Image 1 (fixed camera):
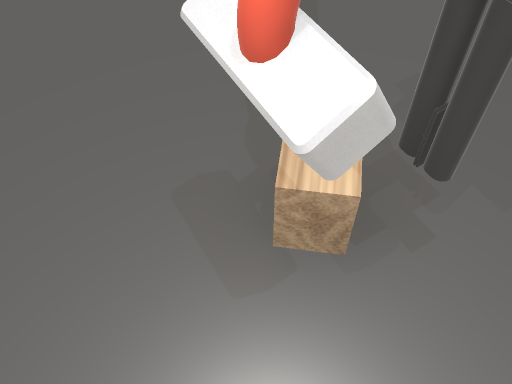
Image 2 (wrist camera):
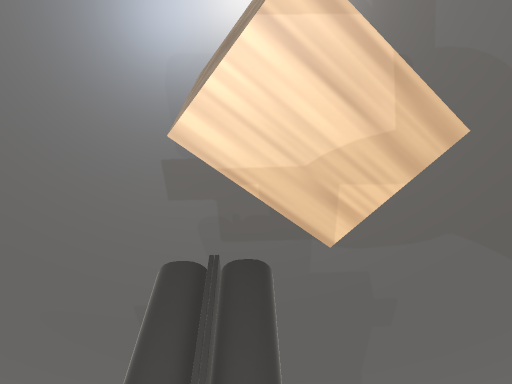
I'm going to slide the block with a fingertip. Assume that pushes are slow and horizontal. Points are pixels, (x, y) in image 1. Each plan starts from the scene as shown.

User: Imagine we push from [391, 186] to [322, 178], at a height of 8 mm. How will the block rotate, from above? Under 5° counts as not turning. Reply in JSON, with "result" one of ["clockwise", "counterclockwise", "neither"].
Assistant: {"result": "counterclockwise"}

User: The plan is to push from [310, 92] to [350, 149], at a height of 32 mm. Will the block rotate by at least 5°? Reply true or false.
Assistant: true

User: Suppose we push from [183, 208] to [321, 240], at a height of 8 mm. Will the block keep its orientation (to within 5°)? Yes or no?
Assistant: No
